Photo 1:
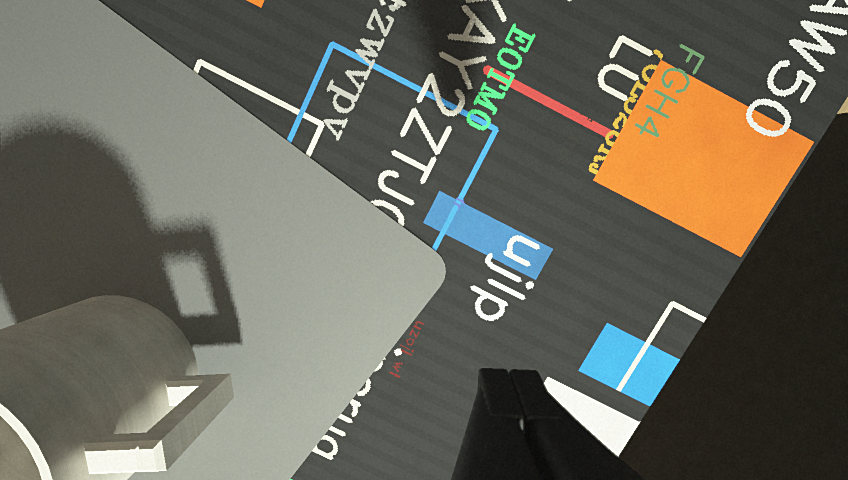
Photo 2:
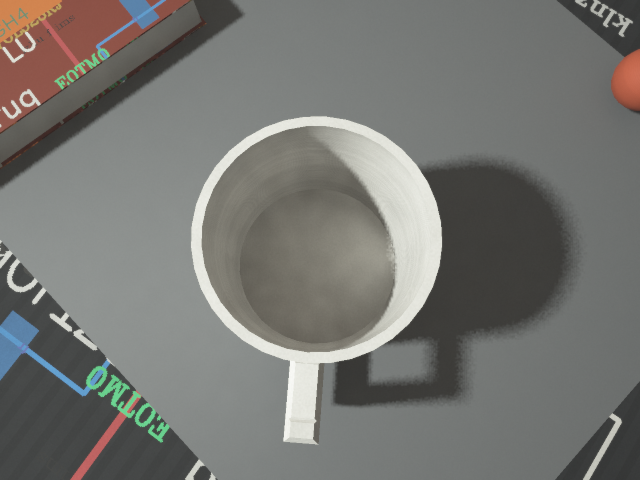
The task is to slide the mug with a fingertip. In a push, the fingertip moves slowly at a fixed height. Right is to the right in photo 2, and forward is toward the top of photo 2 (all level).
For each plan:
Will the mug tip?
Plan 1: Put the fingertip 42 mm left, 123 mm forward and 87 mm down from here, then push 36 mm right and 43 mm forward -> No
